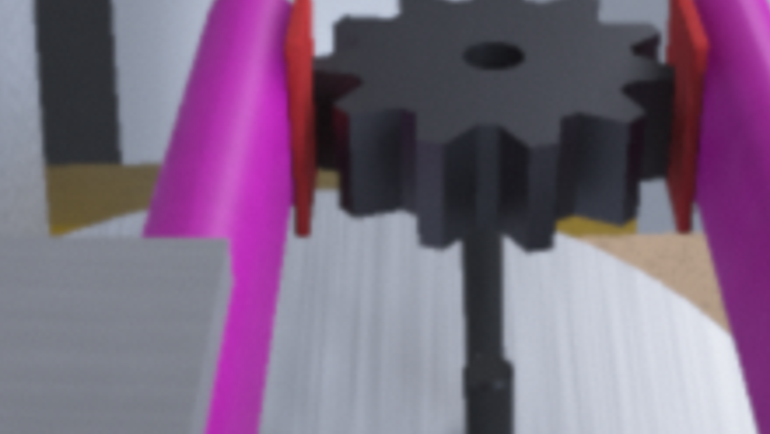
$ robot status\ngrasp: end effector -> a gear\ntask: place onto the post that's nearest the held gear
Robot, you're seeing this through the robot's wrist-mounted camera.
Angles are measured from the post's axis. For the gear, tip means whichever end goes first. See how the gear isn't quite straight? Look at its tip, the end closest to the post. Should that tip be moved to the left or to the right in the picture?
Right

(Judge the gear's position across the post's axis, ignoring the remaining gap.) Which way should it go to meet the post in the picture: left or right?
Left

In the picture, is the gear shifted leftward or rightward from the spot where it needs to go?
It's shifted rightward.

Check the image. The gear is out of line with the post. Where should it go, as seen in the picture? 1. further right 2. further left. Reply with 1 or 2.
2

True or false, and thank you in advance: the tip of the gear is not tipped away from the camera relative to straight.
True

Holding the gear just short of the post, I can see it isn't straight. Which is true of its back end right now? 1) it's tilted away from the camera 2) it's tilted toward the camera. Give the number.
1
